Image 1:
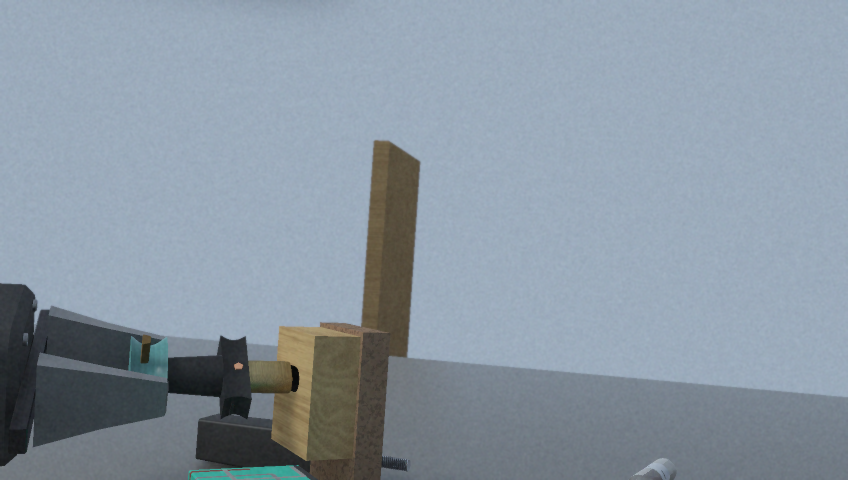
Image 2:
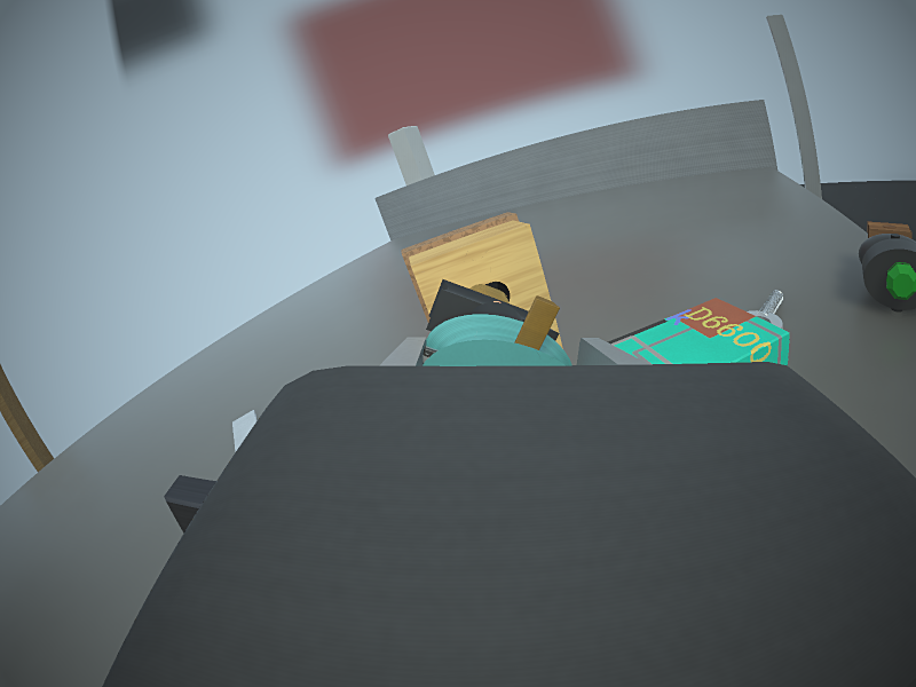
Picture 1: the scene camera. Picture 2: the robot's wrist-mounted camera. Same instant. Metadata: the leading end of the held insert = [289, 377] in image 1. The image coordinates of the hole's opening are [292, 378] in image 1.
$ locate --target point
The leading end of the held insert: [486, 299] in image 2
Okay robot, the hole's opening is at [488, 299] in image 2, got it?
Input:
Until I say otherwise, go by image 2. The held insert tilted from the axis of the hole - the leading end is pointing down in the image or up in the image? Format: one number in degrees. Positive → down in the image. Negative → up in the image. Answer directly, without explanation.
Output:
-3

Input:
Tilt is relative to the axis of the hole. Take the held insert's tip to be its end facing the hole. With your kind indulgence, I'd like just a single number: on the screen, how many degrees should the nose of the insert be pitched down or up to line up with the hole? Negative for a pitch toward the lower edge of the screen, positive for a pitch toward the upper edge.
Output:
-3°

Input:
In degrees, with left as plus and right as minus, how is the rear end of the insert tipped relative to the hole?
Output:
+9°

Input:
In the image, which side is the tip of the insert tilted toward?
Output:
Right

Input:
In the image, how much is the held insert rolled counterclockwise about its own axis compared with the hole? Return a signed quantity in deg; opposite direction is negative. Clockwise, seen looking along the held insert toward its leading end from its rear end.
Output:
-39

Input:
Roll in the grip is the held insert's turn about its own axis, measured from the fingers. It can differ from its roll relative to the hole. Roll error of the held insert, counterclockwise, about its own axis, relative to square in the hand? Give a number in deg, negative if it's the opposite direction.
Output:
-21
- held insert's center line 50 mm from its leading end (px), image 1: [172, 375]
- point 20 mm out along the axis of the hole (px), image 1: [248, 378]
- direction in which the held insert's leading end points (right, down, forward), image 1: [0.94, 0.07, 0.33]
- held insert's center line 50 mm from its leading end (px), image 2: [500, 362]
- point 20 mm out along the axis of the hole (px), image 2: [502, 314]
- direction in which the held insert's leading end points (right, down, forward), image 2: [0.00, -0.40, 0.92]
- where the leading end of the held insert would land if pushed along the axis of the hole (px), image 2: [486, 299]
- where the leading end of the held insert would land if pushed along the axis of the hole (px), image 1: [292, 377]
